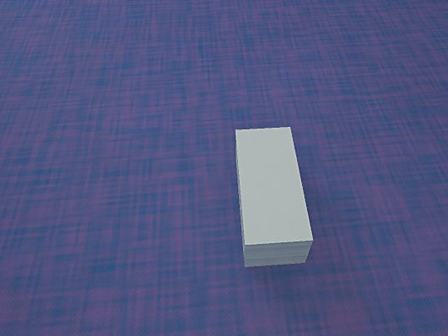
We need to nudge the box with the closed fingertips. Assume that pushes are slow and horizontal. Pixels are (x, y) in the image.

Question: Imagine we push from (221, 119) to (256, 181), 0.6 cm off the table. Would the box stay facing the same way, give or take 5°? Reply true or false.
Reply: true
